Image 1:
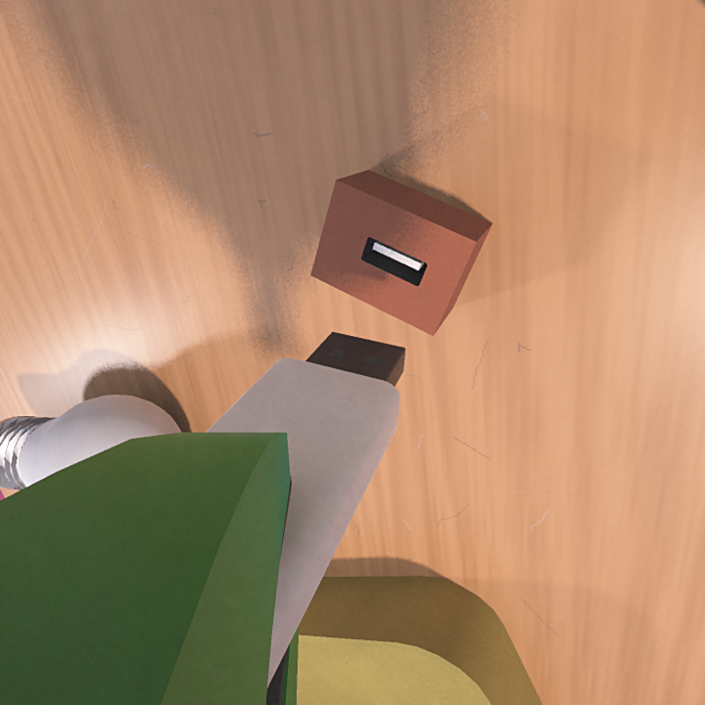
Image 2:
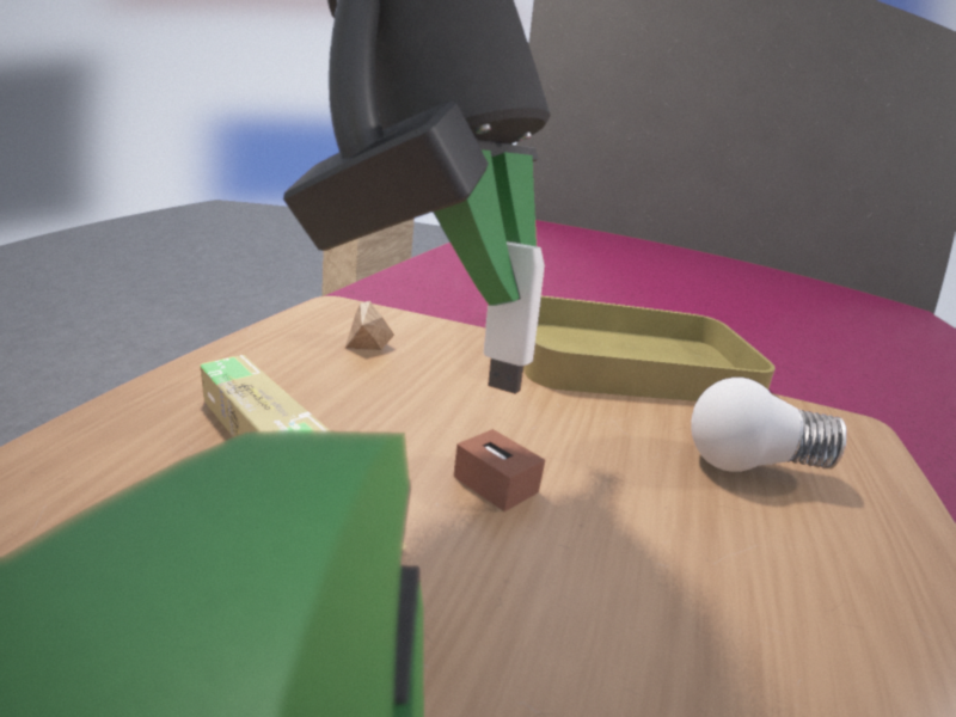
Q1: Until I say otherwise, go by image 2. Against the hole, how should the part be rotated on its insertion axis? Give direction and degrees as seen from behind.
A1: Clockwise 15°
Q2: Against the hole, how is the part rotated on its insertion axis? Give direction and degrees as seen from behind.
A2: Anticlockwise 15°
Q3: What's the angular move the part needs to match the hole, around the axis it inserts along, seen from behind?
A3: 15 degrees clockwise
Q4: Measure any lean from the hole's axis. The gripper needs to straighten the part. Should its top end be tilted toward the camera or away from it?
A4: toward
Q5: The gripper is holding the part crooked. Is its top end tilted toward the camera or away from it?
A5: away
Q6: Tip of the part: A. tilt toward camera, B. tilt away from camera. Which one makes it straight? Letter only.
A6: B
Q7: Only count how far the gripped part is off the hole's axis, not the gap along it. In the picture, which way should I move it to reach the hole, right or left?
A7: right
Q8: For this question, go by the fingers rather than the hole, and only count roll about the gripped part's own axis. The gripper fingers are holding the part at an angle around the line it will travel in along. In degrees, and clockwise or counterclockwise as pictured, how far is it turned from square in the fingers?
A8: 3 degrees, clockwise
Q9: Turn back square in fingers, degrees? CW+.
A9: -3°
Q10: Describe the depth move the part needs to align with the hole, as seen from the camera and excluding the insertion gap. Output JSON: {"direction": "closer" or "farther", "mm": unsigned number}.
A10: {"direction": "closer", "mm": 8.6}
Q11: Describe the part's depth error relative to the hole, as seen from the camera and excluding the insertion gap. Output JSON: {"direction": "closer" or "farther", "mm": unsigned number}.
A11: {"direction": "farther", "mm": 8.6}
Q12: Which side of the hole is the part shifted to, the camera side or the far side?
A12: The far side, 8.6 mm.
